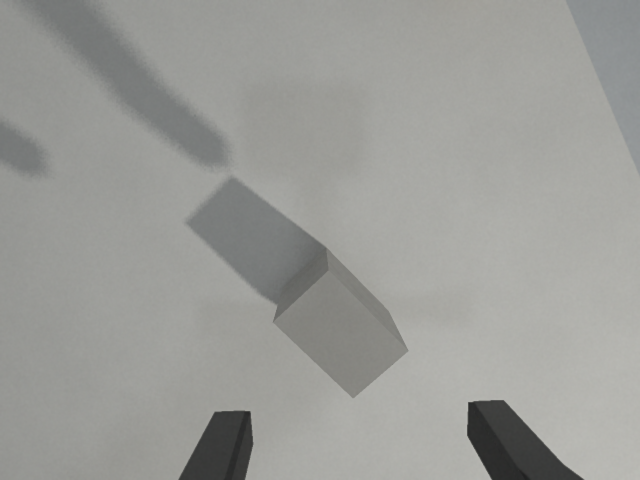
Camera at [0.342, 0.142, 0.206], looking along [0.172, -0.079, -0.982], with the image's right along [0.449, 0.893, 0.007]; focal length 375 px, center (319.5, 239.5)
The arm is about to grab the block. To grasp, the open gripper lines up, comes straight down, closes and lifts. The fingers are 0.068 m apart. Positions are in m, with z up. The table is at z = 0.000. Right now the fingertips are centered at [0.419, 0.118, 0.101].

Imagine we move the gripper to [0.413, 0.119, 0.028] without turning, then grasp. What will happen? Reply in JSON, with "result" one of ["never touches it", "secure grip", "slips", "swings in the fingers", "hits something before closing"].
{"result": "secure grip"}
